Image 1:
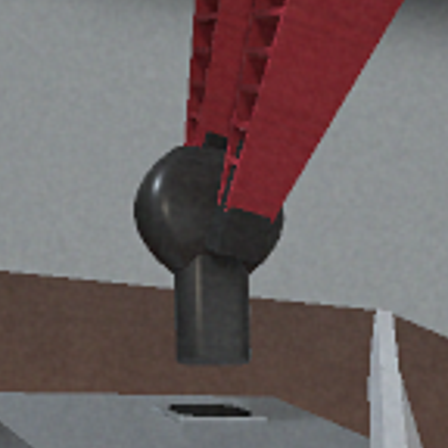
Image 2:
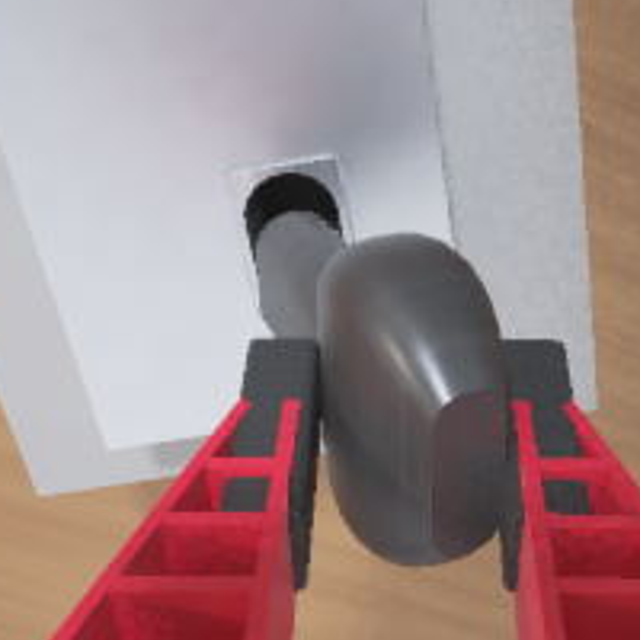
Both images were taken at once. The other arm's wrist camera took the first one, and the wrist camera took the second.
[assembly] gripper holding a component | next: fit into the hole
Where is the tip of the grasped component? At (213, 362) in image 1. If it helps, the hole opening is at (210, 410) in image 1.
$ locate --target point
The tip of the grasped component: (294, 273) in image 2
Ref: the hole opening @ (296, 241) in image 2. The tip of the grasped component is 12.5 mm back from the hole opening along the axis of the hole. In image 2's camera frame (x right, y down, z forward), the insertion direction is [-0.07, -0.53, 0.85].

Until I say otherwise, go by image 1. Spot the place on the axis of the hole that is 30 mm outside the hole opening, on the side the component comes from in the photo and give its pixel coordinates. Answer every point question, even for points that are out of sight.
(224, 293)

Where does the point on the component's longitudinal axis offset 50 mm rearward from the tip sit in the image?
(208, 174)

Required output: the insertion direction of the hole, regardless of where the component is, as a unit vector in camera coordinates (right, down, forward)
[-0.12, 0.99, 0.06]

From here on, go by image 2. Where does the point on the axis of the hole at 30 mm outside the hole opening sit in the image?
(293, 336)

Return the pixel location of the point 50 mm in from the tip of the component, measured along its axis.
(445, 447)

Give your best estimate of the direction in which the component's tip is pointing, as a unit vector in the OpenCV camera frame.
[-0.41, -0.46, 0.79]

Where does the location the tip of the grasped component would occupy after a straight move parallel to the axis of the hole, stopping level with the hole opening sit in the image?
(296, 237)

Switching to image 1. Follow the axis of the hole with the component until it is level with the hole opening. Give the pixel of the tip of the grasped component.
(207, 410)

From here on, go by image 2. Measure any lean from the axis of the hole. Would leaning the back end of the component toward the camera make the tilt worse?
Yes

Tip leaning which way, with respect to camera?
Away from the camera.

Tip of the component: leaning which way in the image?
Left

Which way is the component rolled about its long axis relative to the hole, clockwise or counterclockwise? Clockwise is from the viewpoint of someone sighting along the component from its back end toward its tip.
Clockwise

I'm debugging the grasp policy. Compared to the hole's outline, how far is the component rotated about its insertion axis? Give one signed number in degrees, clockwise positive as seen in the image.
8.4°

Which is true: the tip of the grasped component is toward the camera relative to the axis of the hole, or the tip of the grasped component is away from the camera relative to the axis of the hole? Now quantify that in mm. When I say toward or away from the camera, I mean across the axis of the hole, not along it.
Toward, 0.6 mm

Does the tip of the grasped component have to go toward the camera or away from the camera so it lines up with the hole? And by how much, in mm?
Away, 0.6 mm

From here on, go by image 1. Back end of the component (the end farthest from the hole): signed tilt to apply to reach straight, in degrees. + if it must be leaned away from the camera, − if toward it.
-18.4°
